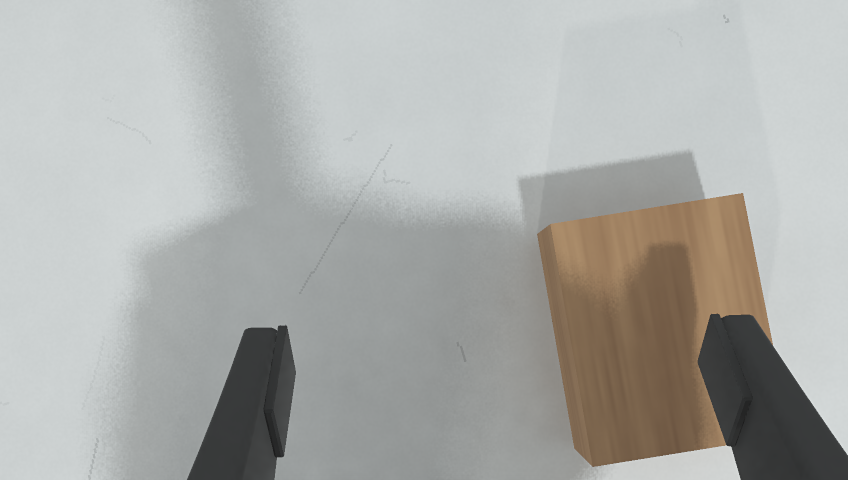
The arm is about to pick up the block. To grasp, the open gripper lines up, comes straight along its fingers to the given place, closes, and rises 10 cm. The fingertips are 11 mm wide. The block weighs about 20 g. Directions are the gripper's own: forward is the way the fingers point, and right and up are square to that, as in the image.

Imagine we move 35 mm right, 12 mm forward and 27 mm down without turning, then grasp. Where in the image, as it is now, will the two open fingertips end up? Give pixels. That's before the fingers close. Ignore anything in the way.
[498, 389] and [843, 381]

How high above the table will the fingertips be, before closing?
10 mm

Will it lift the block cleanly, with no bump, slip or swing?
Yes.
